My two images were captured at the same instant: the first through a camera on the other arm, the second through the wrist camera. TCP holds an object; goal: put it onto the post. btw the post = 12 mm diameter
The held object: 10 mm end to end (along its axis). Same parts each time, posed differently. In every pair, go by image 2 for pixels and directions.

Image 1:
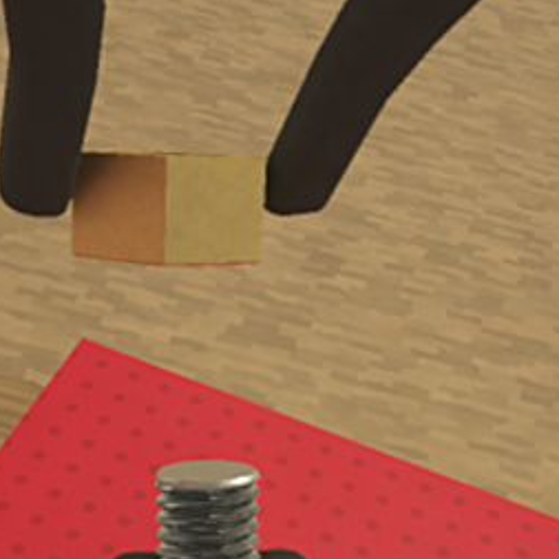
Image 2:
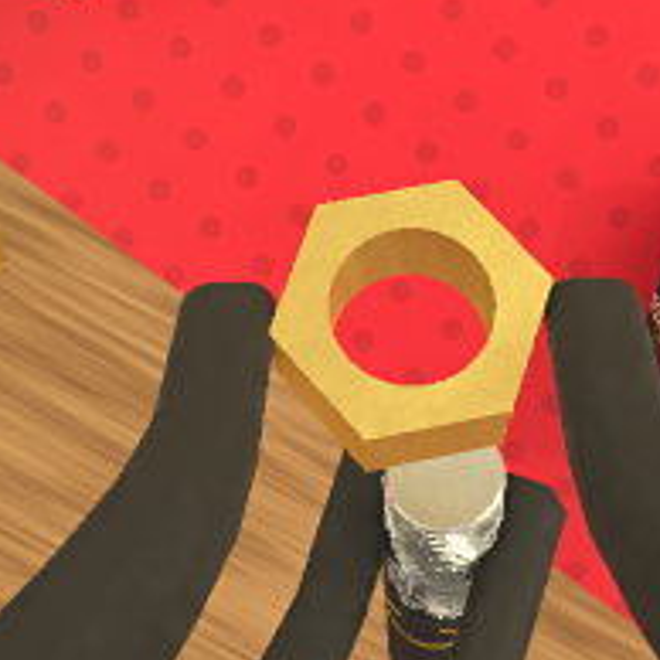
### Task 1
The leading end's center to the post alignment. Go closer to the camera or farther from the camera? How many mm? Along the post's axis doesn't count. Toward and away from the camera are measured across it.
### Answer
closer, 2.6 mm
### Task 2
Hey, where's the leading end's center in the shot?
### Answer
[409, 347]
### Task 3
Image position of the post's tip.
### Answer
[444, 472]

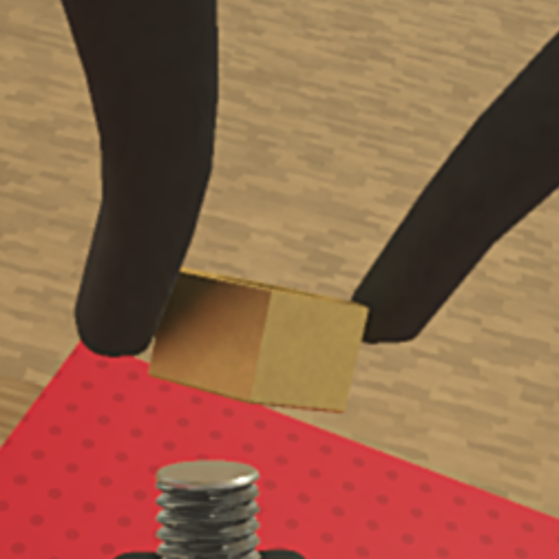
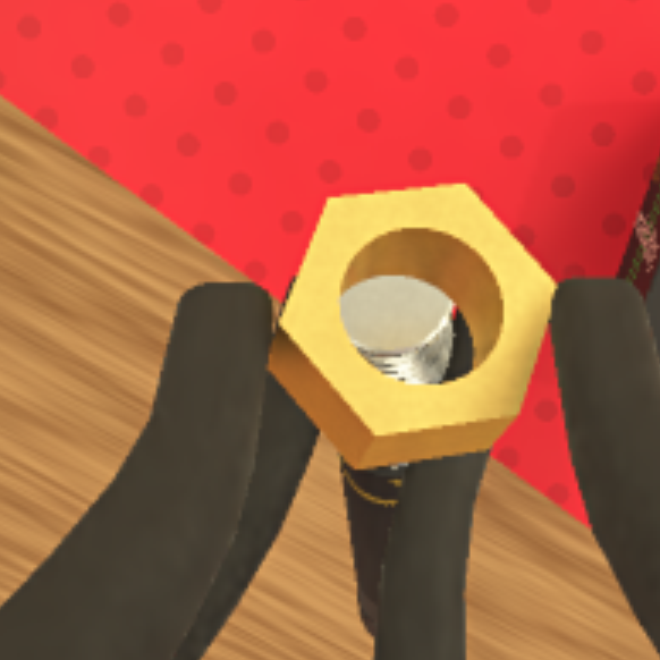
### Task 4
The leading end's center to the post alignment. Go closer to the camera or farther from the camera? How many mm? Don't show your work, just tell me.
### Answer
farther, 9.7 mm
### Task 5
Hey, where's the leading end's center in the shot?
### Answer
[397, 348]
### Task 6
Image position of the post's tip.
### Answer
[389, 294]

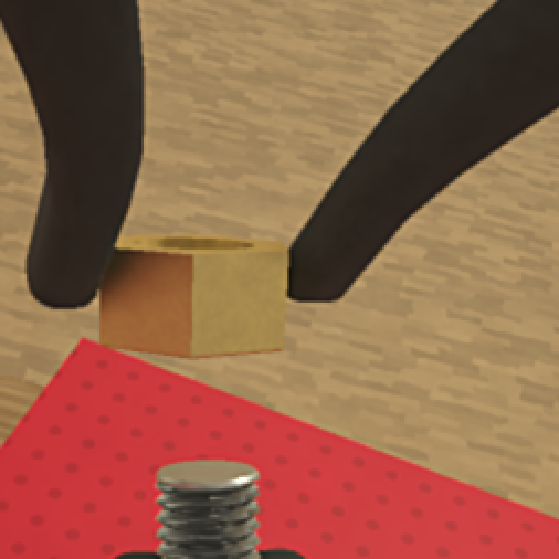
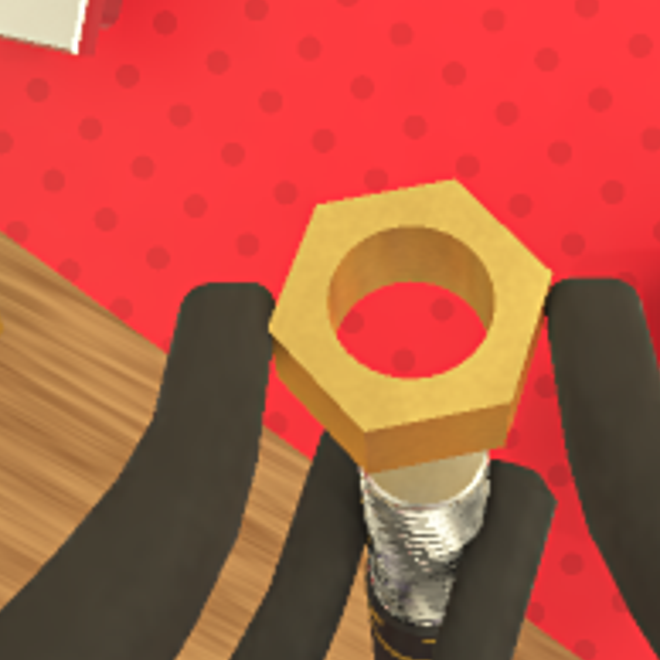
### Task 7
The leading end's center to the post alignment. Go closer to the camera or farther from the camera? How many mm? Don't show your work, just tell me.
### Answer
closer, 1.9 mm
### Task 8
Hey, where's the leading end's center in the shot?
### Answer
[411, 352]
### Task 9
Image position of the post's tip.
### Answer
[423, 447]

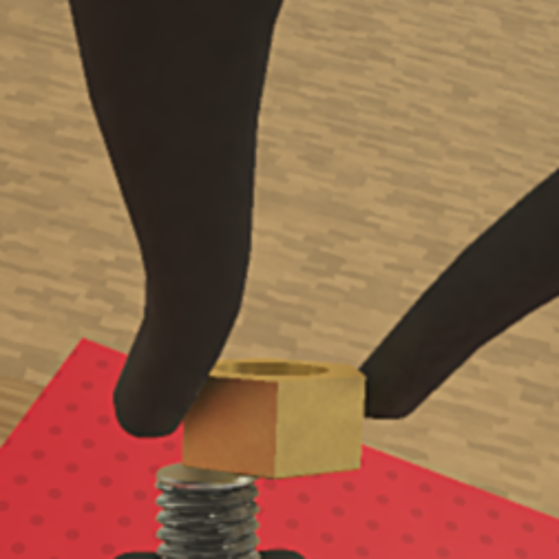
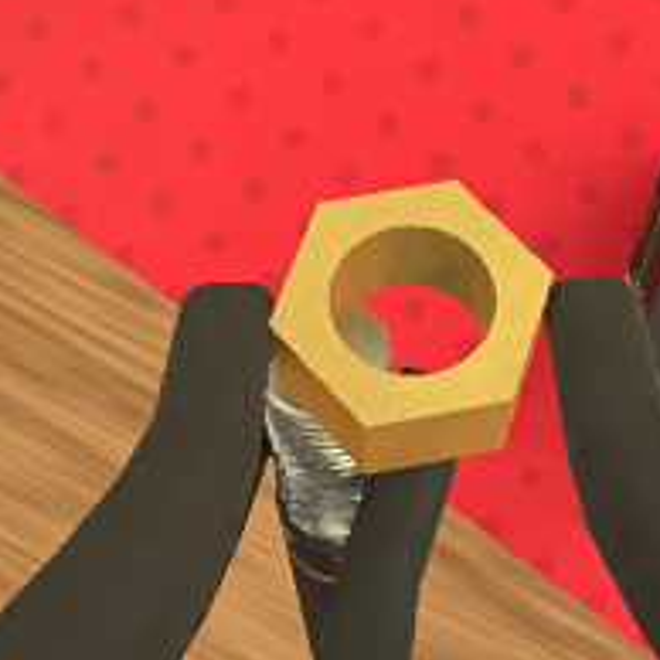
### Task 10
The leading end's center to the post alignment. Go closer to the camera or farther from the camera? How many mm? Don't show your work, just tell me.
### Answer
farther, 1.1 mm
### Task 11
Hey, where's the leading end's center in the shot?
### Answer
[409, 354]
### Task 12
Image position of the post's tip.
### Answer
[322, 353]

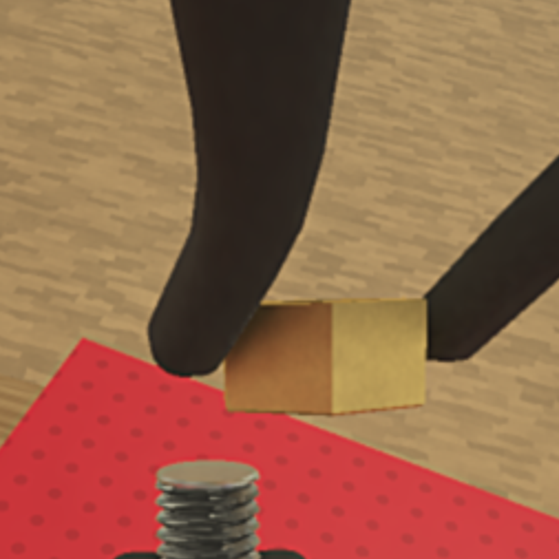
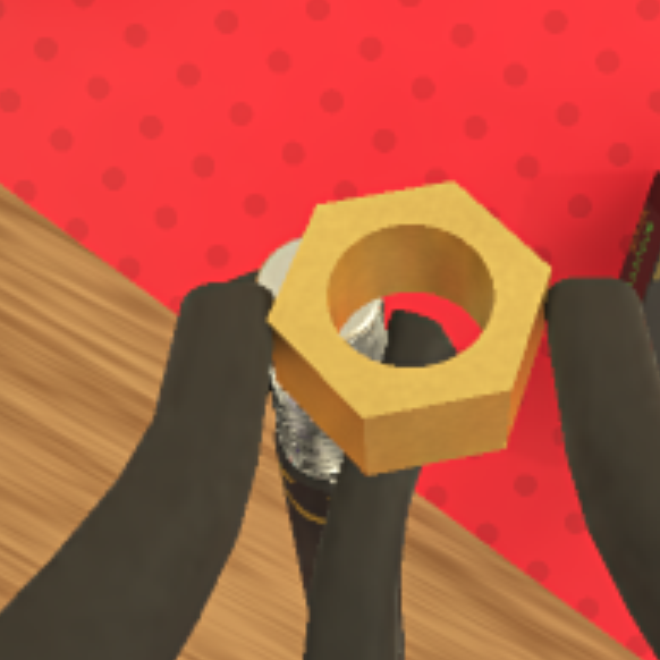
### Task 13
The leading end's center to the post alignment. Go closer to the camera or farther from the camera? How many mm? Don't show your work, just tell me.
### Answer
farther, 12.1 mm
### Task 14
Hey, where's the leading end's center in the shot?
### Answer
[411, 359]
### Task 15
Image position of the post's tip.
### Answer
[318, 287]

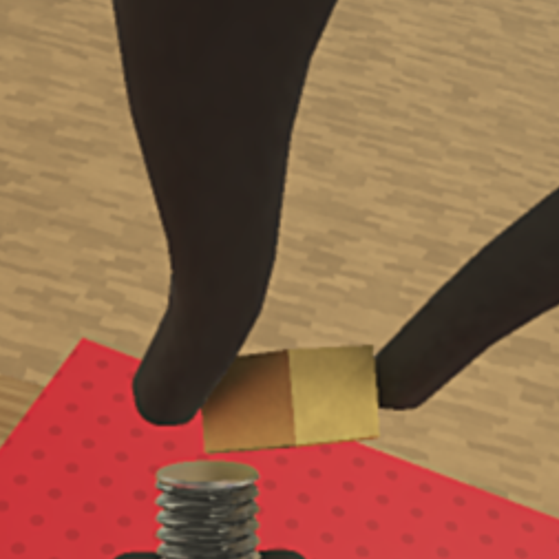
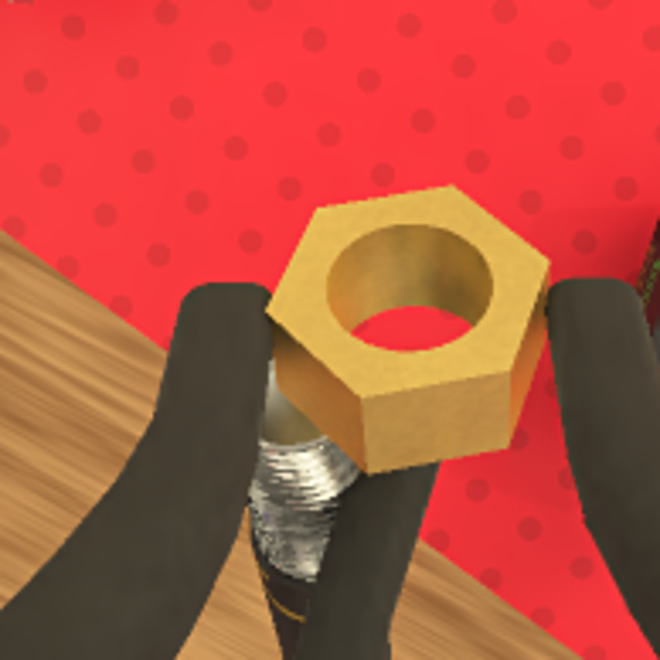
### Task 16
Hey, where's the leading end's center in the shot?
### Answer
[413, 366]
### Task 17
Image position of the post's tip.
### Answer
[290, 384]
